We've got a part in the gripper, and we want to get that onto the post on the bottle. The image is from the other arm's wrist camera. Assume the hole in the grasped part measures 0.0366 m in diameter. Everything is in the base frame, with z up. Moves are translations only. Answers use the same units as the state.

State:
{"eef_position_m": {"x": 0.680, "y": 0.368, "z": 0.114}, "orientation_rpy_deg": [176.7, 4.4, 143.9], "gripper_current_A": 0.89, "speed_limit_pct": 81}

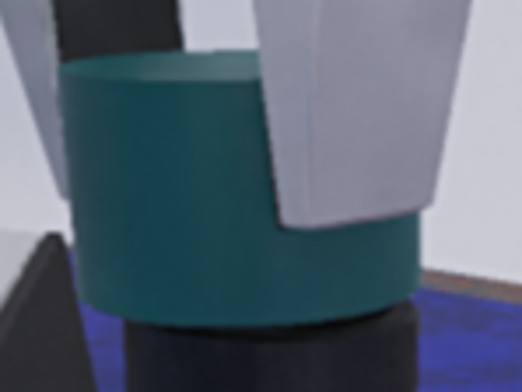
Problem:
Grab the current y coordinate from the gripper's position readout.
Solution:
0.368 m
